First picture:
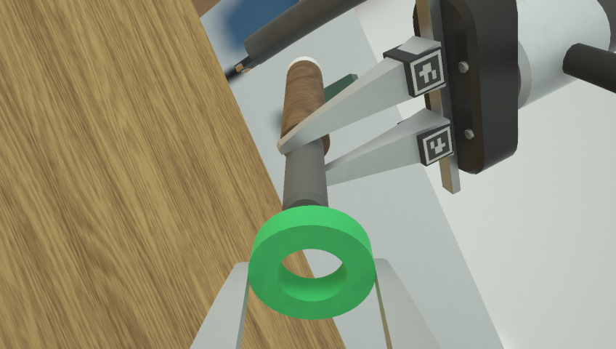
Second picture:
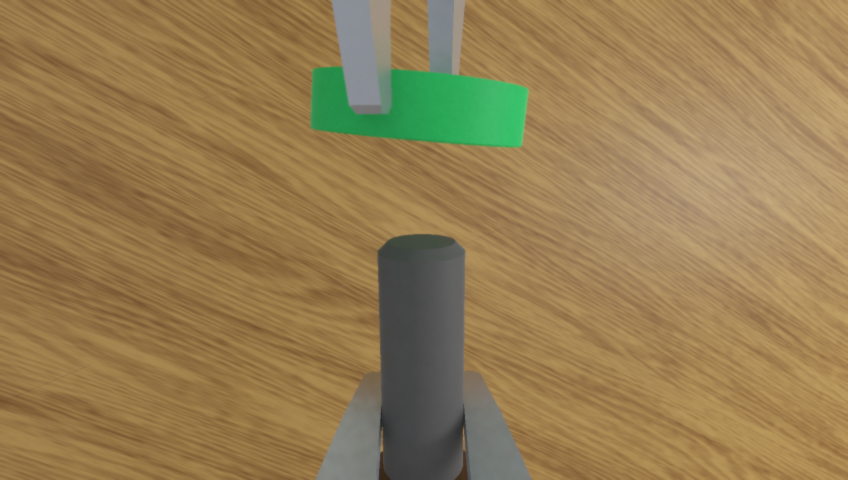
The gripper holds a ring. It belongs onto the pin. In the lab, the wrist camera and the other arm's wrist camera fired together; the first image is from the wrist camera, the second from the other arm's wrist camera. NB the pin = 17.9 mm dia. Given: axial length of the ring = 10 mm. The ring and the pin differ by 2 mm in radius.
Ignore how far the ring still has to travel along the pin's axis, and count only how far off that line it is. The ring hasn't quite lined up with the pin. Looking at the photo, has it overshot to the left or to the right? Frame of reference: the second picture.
It has overshot to the left.
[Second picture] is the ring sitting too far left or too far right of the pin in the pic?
too far left
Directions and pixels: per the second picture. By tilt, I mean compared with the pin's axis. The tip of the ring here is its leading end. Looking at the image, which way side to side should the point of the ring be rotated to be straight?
Right
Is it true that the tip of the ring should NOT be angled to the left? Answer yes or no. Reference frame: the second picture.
yes
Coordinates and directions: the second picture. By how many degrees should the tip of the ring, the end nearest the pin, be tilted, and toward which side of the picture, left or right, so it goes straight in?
5° to the right
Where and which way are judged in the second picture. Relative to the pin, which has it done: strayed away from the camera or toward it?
toward
